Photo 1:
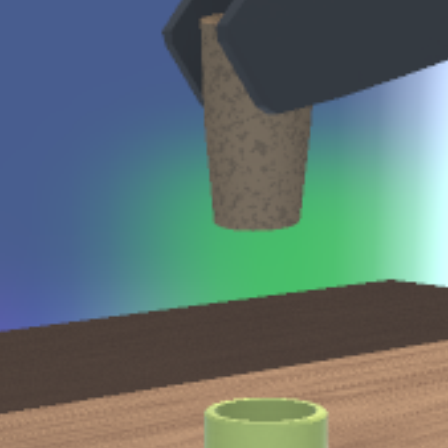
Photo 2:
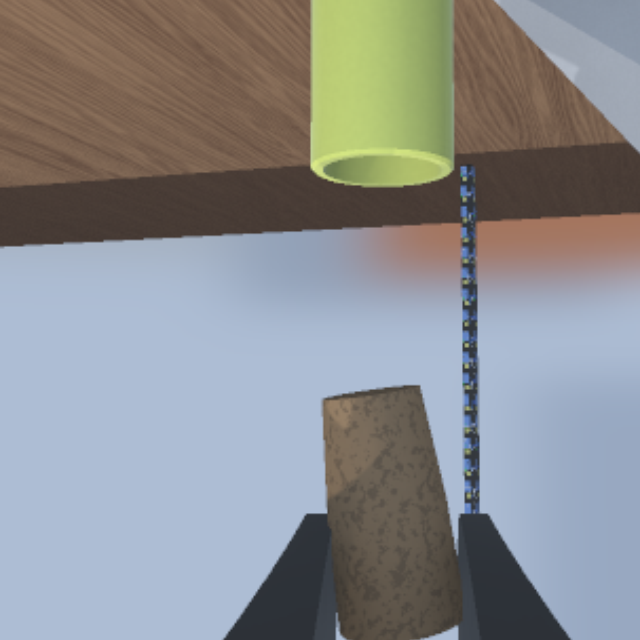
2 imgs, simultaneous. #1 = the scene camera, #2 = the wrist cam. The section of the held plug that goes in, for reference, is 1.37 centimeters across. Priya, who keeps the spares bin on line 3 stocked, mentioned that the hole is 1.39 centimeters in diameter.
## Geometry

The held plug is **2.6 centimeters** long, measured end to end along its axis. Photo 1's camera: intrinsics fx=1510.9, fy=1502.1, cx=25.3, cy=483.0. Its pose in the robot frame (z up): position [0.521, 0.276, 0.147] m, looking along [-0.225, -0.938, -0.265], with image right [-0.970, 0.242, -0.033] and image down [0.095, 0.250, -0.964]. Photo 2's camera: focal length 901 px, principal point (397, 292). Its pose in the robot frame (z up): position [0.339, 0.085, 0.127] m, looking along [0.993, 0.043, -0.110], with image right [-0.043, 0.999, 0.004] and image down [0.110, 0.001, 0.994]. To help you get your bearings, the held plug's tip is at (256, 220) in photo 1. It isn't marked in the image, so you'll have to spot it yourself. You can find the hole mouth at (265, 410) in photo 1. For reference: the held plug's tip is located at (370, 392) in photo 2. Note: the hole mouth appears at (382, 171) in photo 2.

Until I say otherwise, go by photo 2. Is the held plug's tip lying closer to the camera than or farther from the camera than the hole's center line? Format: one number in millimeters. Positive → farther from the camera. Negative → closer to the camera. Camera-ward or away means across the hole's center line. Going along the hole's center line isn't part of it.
0.9
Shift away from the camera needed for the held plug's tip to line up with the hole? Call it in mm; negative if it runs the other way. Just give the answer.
-0.9
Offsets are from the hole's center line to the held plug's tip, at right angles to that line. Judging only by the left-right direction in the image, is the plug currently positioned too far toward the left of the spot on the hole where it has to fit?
Yes
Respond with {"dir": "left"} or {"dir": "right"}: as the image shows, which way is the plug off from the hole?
{"dir": "left"}
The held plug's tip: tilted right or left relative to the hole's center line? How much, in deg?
8.0° left
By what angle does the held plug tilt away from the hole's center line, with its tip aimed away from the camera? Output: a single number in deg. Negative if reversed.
-3.5
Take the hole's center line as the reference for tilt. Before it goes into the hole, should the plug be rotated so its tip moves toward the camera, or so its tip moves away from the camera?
It should be rotated so its tip moves away from the camera.
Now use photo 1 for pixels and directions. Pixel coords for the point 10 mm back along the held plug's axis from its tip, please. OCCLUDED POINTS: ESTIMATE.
(257, 145)
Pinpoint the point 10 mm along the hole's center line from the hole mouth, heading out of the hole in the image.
(265, 338)
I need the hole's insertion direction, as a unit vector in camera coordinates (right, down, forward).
[0.03, 0.96, 0.27]
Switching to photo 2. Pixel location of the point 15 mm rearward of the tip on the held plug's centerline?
(389, 523)
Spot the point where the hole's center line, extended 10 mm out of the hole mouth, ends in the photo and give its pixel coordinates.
(382, 255)
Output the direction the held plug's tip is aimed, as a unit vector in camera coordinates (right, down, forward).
[-0.14, -0.99, 0.05]
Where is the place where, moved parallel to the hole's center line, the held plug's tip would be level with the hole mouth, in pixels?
(370, 172)
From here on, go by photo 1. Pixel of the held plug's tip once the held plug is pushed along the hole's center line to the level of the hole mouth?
(255, 408)
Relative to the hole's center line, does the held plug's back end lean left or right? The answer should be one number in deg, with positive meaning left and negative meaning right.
-0.1
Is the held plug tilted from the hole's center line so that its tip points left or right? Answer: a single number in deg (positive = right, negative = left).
-0.1
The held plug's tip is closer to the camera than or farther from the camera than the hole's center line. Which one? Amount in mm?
0.9 mm farther
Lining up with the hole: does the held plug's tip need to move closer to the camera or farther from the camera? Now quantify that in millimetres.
0.9 mm closer
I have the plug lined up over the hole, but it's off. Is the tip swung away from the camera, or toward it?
Away from the camera.
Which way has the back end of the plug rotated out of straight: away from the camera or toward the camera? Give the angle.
Toward the camera, 8.7°
